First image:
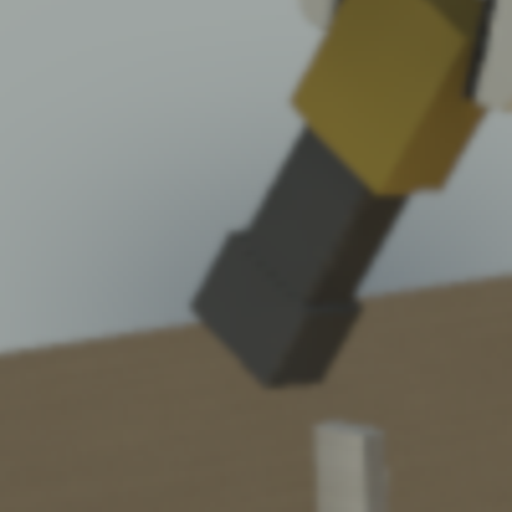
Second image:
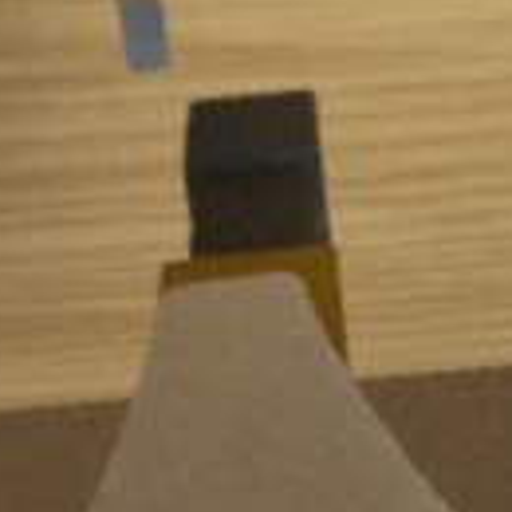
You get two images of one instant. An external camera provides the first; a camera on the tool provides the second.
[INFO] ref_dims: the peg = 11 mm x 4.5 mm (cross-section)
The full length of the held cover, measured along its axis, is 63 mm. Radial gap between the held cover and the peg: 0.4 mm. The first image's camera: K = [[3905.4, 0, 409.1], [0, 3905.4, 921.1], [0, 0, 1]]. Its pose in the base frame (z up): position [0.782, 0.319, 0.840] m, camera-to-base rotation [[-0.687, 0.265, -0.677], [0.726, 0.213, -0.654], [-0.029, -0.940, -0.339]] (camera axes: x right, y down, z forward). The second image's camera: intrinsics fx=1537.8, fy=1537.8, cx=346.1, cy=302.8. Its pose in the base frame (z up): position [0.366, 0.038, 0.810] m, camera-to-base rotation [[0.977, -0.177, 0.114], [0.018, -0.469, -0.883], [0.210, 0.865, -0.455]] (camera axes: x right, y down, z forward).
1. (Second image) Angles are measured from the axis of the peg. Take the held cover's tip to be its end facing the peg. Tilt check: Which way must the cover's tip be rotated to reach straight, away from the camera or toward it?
The tip must be rotated 33° toward the camera.
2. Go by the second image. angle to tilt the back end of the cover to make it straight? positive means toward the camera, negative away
-33°
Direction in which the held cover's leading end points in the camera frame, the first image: [-0.46, 0.71, 0.54]
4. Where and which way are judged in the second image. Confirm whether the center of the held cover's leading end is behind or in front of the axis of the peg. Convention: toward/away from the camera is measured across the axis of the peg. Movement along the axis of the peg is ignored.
Behind
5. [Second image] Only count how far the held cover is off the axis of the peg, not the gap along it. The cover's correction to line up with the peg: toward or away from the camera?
Toward
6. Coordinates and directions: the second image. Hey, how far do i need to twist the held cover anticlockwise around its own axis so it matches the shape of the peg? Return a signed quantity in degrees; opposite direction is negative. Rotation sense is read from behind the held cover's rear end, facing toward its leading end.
-2
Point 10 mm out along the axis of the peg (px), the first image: (346, 363)
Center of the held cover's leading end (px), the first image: (254, 346)
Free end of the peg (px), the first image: (349, 428)
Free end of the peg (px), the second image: (145, 38)
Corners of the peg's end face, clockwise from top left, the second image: (118, 8), (162, 1), (171, 67), (129, 74)
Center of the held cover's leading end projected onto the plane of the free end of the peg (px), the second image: (239, 82)
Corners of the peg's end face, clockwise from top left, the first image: (312, 426), (333, 421), (385, 430), (365, 436)
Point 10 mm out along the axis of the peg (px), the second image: (160, 117)
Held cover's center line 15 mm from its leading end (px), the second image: (262, 246)
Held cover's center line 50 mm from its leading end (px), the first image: (406, 72)
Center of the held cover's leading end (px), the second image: (261, 180)
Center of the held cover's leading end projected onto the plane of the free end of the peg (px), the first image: (258, 431)
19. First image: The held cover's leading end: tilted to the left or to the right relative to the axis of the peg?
Left
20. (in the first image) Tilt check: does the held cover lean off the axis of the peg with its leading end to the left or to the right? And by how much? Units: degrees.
Left, 28°
